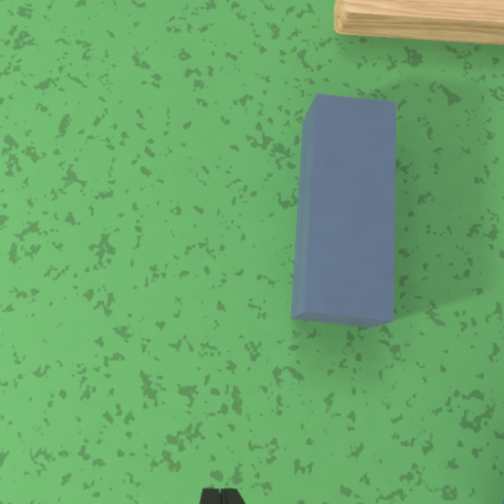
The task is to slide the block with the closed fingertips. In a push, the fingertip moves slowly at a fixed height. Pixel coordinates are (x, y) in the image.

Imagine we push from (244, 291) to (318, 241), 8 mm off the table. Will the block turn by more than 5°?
Yes.
